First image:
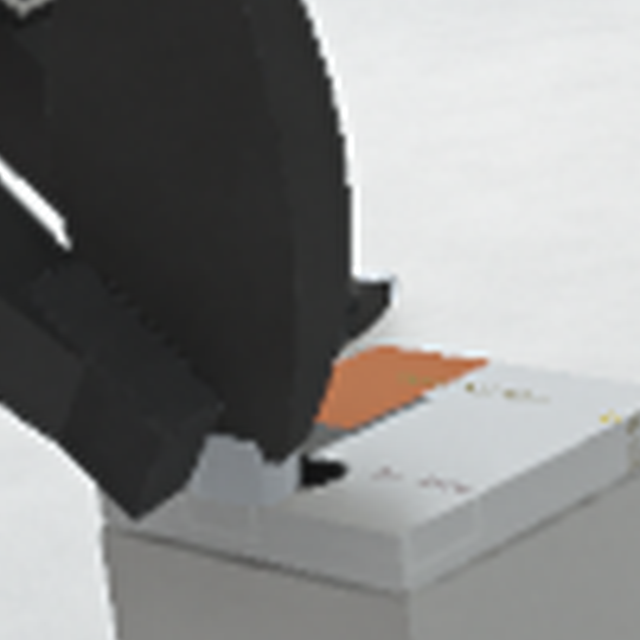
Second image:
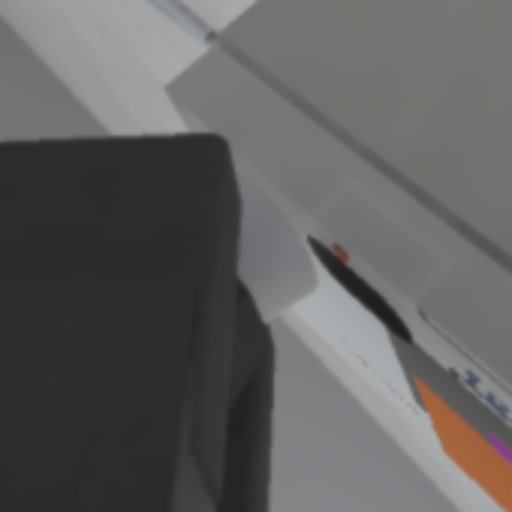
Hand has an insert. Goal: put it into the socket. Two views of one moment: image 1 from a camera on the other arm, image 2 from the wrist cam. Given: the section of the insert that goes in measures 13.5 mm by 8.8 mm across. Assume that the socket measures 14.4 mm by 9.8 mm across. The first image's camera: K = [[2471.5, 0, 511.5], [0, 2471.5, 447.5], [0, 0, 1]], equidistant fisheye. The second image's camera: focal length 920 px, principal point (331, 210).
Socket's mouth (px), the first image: (294, 471)
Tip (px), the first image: (242, 483)
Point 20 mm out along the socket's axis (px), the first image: (272, 310)
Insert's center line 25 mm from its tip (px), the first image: (214, 288)
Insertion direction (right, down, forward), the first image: [0.10, 0.94, 0.33]
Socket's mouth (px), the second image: (358, 289)
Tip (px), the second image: (277, 227)
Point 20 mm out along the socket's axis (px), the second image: (199, 441)
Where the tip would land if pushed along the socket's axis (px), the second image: (303, 203)
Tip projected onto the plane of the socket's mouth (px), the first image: (246, 509)

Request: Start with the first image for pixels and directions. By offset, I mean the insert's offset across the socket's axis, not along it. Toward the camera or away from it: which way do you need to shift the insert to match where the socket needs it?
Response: Away

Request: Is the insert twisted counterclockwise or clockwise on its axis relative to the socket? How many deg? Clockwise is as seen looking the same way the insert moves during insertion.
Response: 12° counterclockwise

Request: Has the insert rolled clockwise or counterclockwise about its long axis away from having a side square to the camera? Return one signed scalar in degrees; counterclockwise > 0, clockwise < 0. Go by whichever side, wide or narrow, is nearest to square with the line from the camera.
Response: -36

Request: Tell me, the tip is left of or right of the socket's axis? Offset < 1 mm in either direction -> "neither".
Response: Left

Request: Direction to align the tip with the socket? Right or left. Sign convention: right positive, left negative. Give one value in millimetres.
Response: 6

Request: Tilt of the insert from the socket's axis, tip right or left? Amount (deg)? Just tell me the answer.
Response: 0°

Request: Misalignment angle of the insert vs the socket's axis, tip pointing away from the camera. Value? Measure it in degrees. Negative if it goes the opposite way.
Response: 11

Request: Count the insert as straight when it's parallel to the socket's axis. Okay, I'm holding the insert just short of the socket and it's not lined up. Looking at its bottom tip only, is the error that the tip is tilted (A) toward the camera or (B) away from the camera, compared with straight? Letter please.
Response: B

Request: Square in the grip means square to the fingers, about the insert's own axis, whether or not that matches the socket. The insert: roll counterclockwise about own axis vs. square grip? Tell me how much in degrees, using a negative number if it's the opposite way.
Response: 12

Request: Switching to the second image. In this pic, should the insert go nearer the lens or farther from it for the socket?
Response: Farther

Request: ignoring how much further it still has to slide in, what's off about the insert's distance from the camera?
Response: it's too close

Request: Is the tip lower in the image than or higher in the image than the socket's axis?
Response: Higher

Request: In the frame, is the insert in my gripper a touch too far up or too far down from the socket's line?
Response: up
